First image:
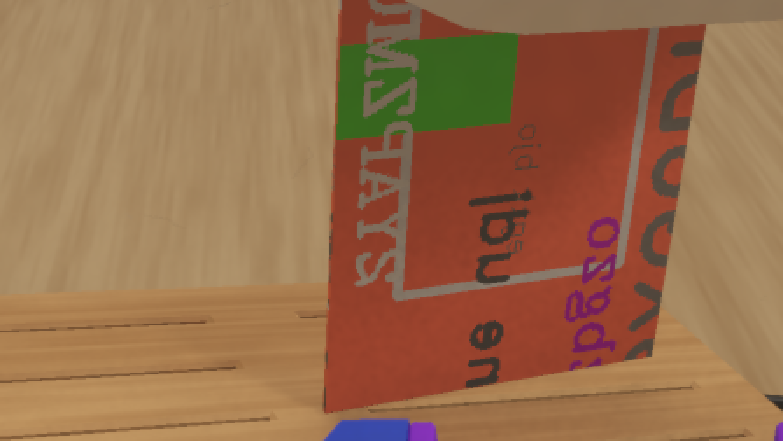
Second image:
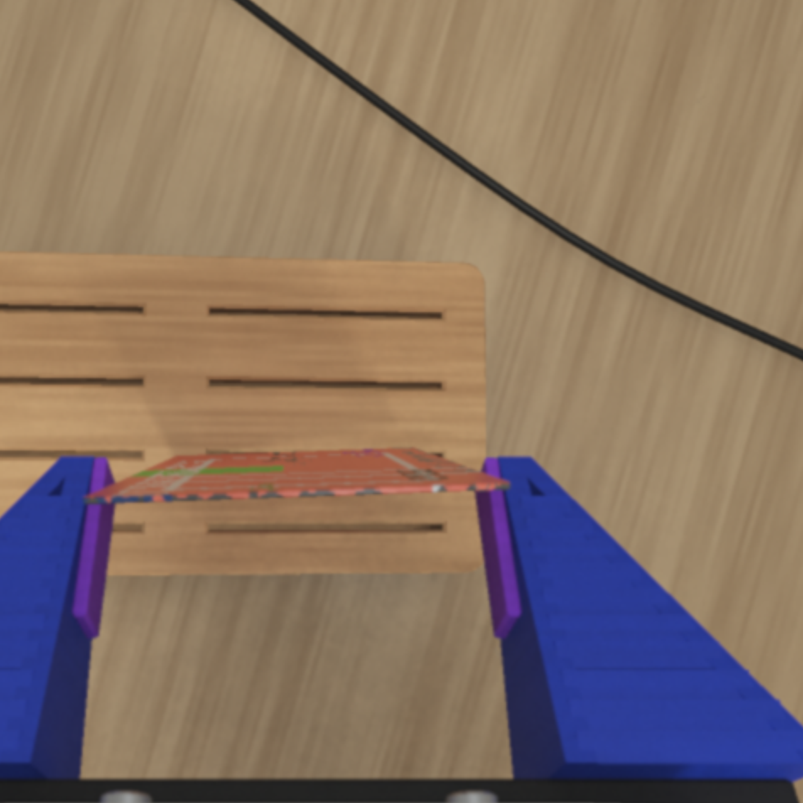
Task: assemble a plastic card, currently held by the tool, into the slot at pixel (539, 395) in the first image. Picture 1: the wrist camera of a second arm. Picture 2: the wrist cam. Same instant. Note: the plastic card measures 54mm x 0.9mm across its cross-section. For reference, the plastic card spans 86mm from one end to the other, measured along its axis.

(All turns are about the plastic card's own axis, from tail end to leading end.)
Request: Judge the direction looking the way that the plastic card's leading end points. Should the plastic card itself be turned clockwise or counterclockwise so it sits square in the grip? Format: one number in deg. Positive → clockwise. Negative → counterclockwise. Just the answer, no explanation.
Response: +2

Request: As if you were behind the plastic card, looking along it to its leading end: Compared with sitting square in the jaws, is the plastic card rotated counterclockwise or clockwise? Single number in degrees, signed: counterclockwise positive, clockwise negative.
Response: +2

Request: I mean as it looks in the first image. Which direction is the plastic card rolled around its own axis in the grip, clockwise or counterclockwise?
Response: Counterclockwise

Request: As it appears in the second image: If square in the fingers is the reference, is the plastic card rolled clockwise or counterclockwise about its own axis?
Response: Counterclockwise
